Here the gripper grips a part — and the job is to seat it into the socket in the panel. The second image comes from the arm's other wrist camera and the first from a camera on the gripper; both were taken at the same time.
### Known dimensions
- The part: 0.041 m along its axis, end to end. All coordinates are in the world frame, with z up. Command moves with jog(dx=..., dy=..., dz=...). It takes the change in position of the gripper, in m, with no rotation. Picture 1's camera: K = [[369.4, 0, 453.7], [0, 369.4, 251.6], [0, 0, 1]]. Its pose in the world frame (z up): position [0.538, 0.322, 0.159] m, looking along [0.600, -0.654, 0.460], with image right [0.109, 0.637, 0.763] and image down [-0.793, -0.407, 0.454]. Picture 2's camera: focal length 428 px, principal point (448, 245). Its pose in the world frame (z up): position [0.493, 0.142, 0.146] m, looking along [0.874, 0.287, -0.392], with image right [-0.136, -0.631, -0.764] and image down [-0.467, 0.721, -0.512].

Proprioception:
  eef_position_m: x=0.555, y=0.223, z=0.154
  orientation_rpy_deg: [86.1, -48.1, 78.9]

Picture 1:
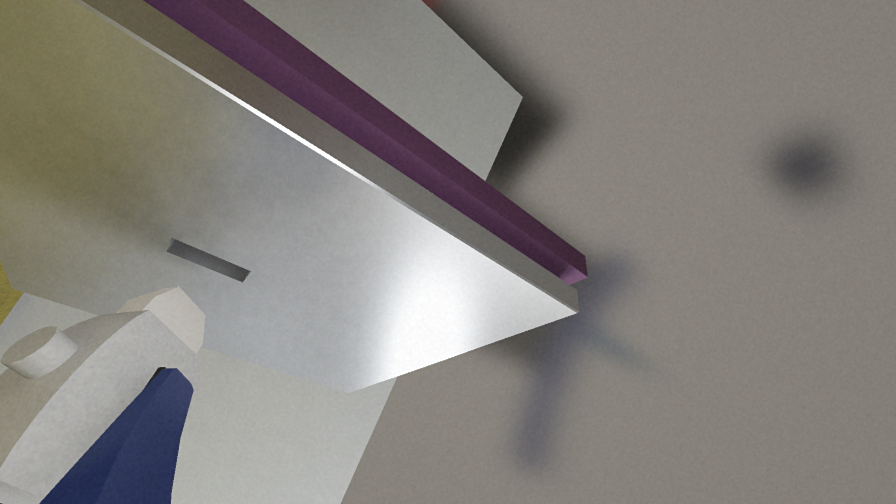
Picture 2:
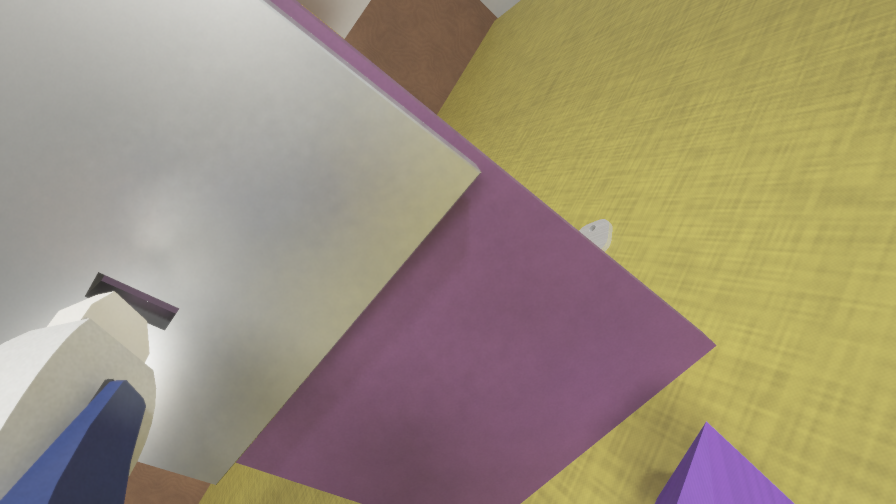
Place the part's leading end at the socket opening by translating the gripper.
jog(dx=0.009, dy=0.006, dz=0.000)
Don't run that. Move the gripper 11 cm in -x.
jog(dx=-0.110, dy=0.000, dz=0.000)
